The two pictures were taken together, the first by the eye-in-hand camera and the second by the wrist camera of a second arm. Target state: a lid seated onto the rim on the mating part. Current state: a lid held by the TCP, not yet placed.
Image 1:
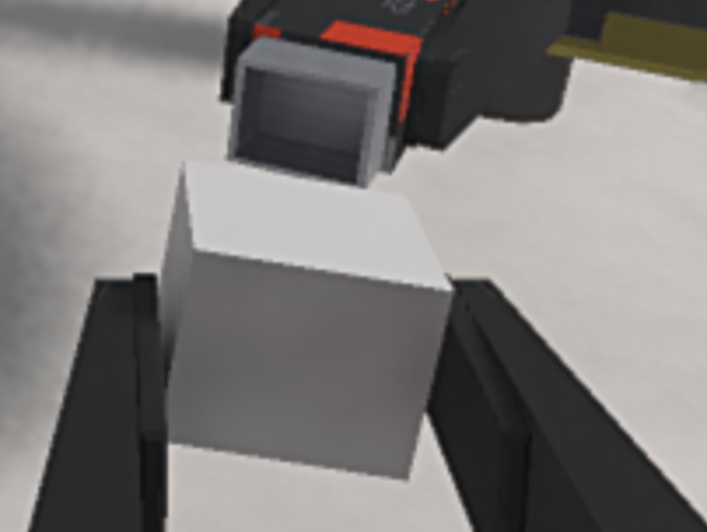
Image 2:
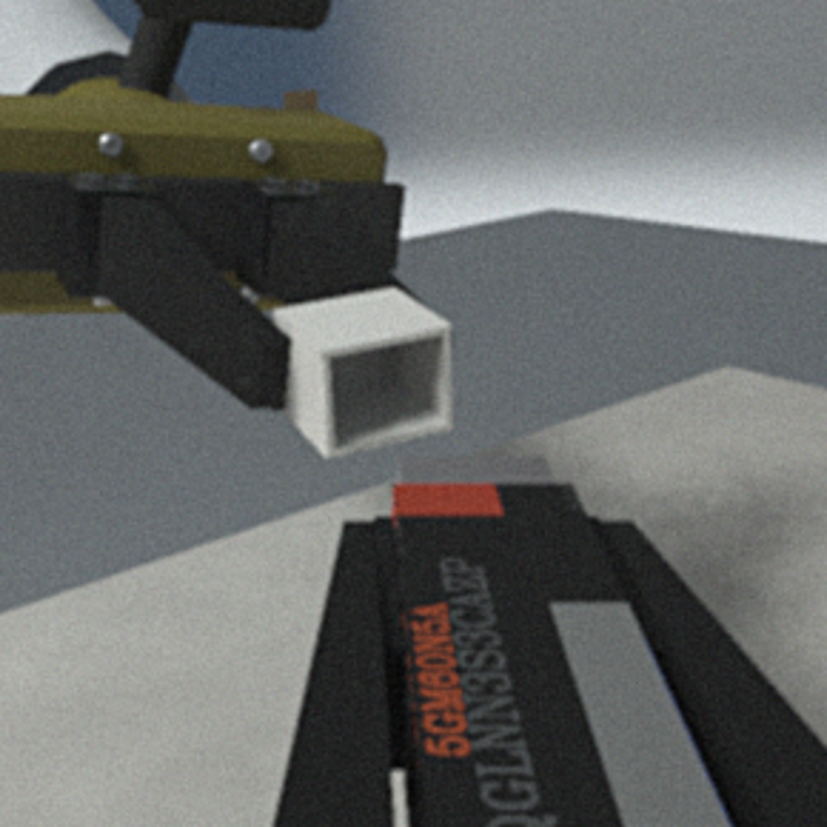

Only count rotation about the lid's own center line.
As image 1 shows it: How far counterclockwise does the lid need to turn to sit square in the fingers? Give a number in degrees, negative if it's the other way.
+10

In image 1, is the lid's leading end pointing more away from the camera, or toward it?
Away

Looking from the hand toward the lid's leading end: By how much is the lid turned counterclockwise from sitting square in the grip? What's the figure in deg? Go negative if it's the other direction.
-10

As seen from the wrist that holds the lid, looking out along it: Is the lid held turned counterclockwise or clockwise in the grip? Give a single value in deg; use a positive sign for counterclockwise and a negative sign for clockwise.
-10
